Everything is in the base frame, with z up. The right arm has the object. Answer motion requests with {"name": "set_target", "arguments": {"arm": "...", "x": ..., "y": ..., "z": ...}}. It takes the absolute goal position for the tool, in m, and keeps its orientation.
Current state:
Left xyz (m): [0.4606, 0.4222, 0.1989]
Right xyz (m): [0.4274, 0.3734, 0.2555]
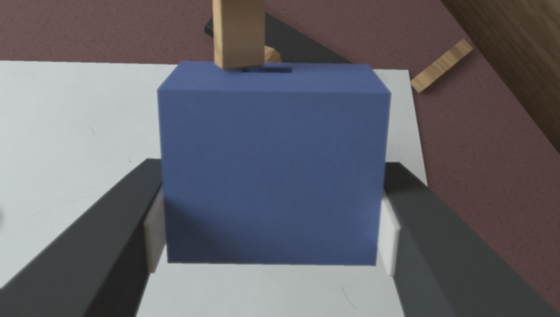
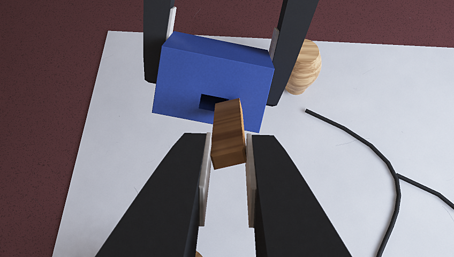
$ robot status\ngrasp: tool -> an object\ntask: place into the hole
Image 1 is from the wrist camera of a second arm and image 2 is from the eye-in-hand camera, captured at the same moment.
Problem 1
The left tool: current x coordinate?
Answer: 0.4606
